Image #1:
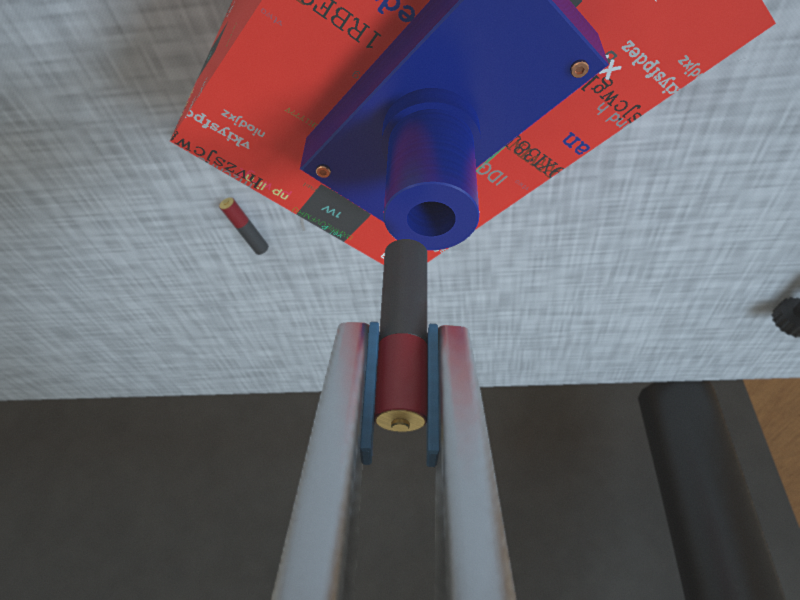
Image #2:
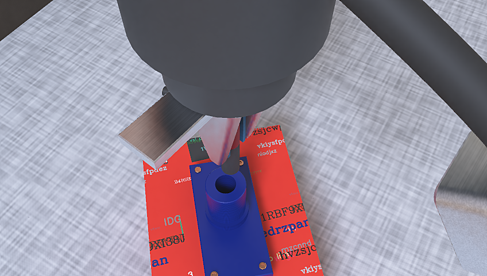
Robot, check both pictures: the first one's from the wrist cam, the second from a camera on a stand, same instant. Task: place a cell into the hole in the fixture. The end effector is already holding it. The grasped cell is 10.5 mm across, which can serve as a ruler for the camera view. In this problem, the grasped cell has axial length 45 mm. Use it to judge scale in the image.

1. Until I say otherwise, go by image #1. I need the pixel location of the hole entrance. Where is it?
x=431, y=219

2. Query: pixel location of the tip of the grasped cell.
x=406, y=252

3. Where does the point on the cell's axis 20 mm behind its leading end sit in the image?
x=403, y=320

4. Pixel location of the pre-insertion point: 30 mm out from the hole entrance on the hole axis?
x=431, y=316

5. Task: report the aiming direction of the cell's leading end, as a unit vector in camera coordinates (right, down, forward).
[0.03, -0.80, 0.60]

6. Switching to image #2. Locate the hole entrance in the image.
x=225, y=184

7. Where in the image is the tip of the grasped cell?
x=230, y=167

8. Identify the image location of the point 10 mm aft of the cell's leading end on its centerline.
x=230, y=158

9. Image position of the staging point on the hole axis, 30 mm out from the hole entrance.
x=224, y=157

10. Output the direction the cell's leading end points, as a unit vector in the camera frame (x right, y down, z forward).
[-0.01, 0.56, 0.83]

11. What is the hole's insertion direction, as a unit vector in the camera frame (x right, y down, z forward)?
[-0.01, 0.56, 0.83]

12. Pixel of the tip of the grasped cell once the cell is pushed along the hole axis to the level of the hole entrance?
x=230, y=176

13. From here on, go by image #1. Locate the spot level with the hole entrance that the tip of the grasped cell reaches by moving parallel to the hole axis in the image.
x=407, y=221

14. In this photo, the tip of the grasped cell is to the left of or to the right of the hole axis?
Left

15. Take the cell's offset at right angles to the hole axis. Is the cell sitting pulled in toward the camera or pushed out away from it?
Pushed out away from the camera, 0.9 mm.

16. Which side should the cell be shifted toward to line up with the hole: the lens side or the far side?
the lens side

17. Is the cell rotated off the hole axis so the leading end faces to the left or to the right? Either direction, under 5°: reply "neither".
neither

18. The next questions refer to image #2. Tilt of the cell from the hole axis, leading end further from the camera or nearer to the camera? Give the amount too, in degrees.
0°
